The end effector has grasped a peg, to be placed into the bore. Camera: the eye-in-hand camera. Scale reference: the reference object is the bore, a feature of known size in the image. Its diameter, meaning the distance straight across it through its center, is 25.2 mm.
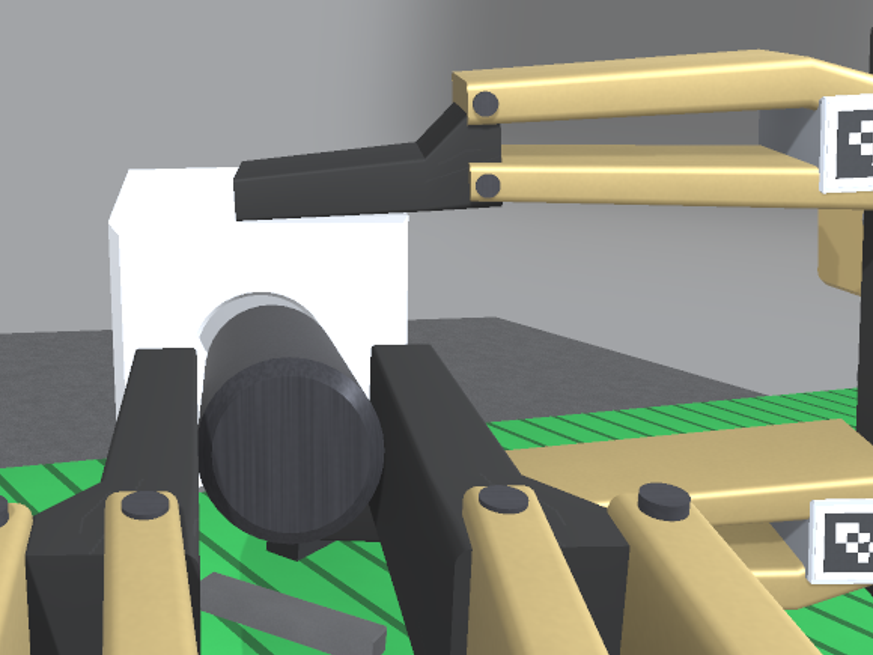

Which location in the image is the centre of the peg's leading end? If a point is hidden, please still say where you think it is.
[271, 369]
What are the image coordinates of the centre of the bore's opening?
[260, 358]
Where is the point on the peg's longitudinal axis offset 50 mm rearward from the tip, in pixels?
[285, 433]
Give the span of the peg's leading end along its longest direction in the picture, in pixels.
110 px
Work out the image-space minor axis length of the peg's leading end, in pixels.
108 px
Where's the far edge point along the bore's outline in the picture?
[270, 417]
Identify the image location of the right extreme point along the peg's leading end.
[325, 360]
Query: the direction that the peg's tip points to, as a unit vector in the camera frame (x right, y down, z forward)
[0.02, -0.03, 1.00]
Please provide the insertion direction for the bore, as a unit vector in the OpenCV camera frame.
[0.00, -0.19, 0.98]
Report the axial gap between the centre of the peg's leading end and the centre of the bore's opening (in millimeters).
21.3 mm
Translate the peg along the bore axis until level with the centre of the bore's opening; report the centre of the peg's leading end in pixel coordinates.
[264, 333]
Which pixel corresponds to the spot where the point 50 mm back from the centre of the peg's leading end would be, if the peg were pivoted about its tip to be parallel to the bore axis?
[294, 493]
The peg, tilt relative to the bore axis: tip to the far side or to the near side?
Far side
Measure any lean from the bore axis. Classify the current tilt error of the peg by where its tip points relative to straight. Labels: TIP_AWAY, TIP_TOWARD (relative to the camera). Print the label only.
TIP_AWAY
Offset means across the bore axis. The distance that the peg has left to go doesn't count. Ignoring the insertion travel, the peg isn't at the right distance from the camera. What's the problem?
It's too close to the camera.
